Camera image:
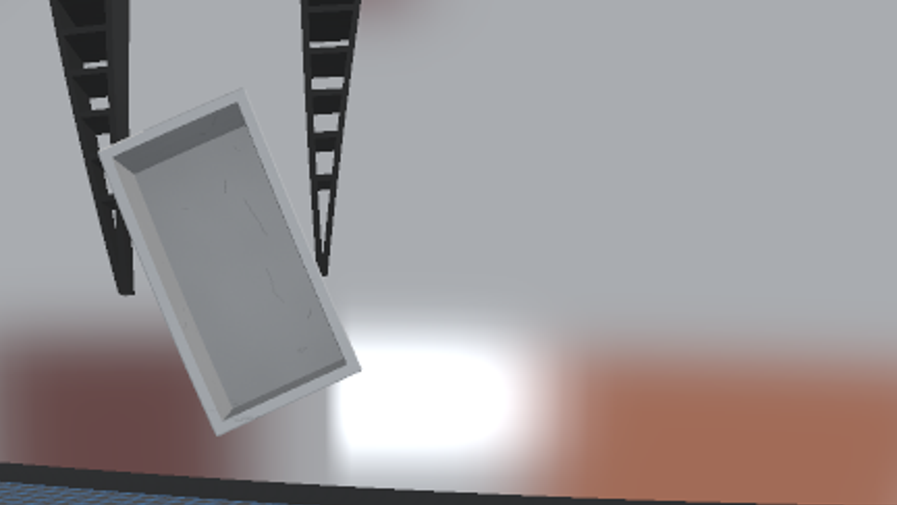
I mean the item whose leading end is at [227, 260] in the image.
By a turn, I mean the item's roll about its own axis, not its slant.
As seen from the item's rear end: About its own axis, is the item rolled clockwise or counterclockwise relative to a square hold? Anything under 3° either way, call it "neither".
Clockwise

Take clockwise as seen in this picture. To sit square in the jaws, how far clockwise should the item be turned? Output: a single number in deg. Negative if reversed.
+18.5
